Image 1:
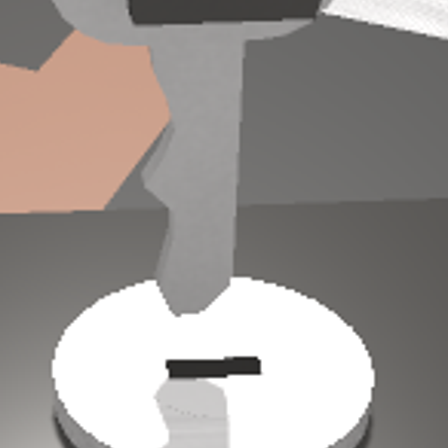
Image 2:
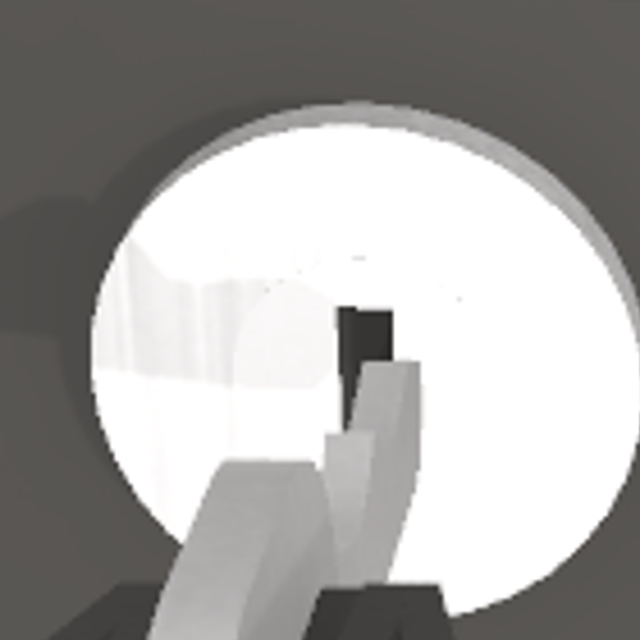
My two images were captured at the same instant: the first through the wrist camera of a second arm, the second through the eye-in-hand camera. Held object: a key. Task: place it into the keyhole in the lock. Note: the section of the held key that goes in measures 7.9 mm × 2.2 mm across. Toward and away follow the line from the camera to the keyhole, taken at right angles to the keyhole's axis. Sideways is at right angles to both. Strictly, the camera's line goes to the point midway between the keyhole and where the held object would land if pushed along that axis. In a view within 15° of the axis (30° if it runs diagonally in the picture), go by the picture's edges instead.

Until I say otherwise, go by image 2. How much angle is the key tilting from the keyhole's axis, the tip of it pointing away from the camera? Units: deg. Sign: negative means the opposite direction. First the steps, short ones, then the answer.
If it were straight, the key would be seen about 27° from end-on
It's seen about 27° from end-on
Its rear end leans 27 - 27 = 0°
Final answer: 0

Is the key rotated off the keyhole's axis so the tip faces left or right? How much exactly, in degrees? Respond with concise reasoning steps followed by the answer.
Tip at (399, 381)
20 mm back along its center line: (335, 570)
If it were straight, that would be at (331, 572)
The difference has a component of 3.0 px right
At about 22.56 px/mm, that's 3.0 / 22.56 = 0.1 mm
Its rear end leans asin(0.1 / 20) = 0° that way
Final answer: 0°

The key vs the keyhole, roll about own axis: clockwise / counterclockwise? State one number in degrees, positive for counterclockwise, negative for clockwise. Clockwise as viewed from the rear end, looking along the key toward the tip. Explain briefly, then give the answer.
Across its tip, its midline runs from (376, 381) to (421, 381)
Matched to the keyhole, that would run from (376, 381) to (421, 382)
So it's rolled about 2° counterclockwise
Final answer: 2

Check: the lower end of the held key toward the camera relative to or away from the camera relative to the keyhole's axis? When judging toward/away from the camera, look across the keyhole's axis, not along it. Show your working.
Image 2: tip at (399, 381), keyhole at (367, 382)
Image 1: tip at (184, 308), keyhole at (214, 368)
Let g be the gap along the axis, d the offset away from image 2's camera, and s the offset to the right in image 2
s ≈ 1.5 mm
In image 2 it looks -0.6 mm out along the axis: 0.46 g + 0.89 d - 0.01 s = -0.6
In image 1 it looks 5.2 mm out along the axis: 0.78 g - 0.11 d + 0.61 s = 5.2
Solving: g = 5.0 mm, d = -3.3 mm
Final answer: toward

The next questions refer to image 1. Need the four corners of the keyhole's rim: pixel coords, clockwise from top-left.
(164, 360), (259, 356), (263, 375), (168, 380)

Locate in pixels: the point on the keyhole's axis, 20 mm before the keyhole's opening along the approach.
(224, 180)

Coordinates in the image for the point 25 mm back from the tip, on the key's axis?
(192, 60)

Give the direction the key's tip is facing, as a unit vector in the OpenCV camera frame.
[-0.05, 0.80, 0.59]

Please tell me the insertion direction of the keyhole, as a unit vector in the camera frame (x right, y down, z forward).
[-0.06, 0.80, 0.60]

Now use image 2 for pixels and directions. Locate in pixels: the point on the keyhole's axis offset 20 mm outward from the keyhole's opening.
(298, 567)

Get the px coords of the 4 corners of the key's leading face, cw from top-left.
(375, 360), (419, 360), (423, 403), (378, 403)

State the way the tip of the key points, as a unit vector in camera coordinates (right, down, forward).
[-0.01, -0.44, 0.90]

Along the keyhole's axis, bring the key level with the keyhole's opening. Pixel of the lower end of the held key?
(413, 340)

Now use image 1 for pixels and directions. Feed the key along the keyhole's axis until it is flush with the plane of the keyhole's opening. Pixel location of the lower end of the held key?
(182, 352)
